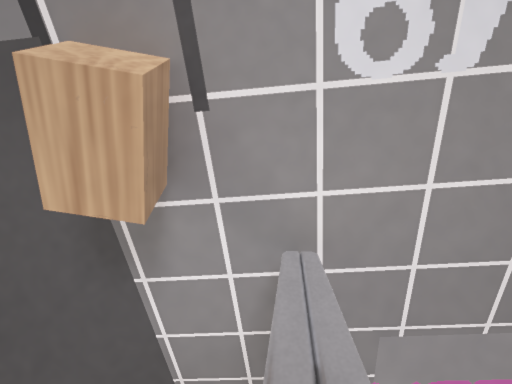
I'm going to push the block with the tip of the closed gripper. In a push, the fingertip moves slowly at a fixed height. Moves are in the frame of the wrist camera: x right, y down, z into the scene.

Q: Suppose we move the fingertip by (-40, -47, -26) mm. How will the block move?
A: It slides, and turns counterclockwise by about 35° (seen from above).

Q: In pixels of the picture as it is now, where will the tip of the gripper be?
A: (103, 42)

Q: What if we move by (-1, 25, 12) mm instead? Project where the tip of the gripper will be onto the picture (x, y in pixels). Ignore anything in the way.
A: (291, 336)
